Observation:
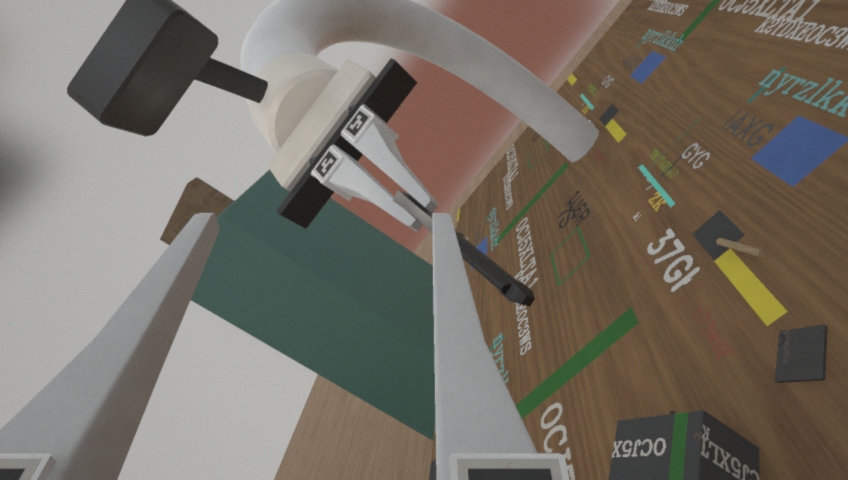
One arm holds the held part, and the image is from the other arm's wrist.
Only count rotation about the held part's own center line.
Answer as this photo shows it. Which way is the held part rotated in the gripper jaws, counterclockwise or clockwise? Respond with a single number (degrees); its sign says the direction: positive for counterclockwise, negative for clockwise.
12

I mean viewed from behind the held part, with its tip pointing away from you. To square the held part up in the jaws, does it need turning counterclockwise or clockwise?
counterclockwise

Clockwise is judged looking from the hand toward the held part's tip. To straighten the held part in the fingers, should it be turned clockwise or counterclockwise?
counterclockwise
